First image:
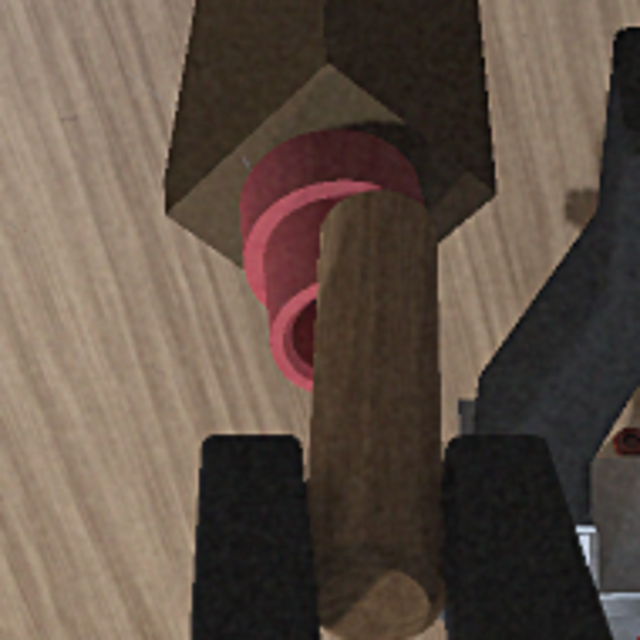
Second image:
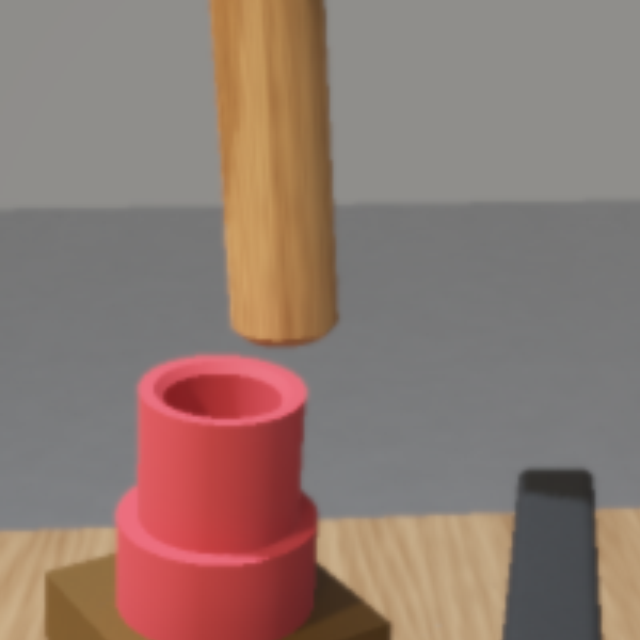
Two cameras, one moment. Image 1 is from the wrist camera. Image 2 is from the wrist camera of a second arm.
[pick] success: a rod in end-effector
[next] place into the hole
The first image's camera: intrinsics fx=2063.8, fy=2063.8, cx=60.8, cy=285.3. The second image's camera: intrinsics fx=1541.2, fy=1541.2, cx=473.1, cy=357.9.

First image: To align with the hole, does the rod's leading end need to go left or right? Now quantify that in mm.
4.5 mm left
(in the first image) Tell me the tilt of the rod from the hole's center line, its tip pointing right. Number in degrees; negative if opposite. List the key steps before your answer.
Tip at x=378, y=230
50 mm back along its center line: x=373, y=599
If it were straight, that would be at x=442, y=610
The difference has a component of 67.1 px left
At about 13.05 px/mm, that's 67.1 / 13.05 = 5.1 mm
Its tail end leans asin(5.1 / 50) = 6° that way, so its tip points right
Final answer: 6
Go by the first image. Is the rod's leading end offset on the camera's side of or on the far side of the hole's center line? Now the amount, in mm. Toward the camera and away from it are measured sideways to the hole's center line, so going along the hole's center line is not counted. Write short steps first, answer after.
The first image: tip at x=378, y=230, hole at x=348, y=338
The second image: tip at x=286, y=333, hole at x=223, y=389
Let g be the gap along the axis, d the offset away from the first image's camera, and s the offset to the right in the first image
s ≈ 4.5 mm
In the first image it looks -10.0 mm out along the axis: 0.64 g + 0.77 d - 0.01 s = -10.0
In the second image it looks 6.0 mm out along the axis: 0.91 g - 0.41 d - 0.06 s = 6.0
Solving: g = 0.8 mm, d = -13.6 mm
Final answer: 13.6 mm to the camera's side
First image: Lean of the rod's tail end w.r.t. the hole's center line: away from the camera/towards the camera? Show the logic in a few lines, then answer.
Tip at x=378, y=230
50 mm back along its center line: x=373, y=599
If it were straight, that would be at x=442, y=610
The difference has a component of 16.5 px towards the camera
At about 8.97 px/mm, that's 16.5 / 8.97 = 1.8 mm
Its tail end leans asin(1.8 / 50) = 2° that way, so its tip points away from the camera
Final answer: towards
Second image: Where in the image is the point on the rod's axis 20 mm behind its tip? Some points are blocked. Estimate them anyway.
x=275, y=145
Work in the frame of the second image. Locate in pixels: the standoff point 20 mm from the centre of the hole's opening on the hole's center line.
x=230, y=190
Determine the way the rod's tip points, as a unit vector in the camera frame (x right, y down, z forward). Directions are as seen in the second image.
[0.01, 0.93, 0.36]
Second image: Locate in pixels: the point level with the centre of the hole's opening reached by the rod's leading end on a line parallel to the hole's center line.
x=285, y=340
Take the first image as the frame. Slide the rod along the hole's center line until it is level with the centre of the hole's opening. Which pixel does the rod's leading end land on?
x=377, y=225
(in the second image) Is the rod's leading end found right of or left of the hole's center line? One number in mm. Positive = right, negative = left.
6.0
